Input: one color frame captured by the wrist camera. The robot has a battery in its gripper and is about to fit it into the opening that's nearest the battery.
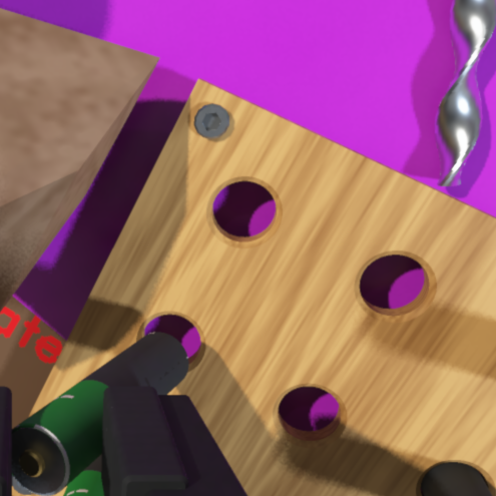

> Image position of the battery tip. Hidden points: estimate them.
[162, 359]
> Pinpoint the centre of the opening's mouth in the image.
[170, 343]
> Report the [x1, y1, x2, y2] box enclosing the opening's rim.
[141, 316, 200, 370]
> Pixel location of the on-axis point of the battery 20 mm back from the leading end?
[113, 397]
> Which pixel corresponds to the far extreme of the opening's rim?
[163, 369]
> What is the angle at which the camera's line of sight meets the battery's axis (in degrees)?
30°
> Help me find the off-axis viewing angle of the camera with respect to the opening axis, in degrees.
22°
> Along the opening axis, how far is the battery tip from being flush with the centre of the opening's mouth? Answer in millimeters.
8 mm
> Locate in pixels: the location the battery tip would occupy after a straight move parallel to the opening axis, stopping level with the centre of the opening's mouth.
[166, 342]
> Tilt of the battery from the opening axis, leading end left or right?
right
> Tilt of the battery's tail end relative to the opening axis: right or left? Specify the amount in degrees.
left, 17°
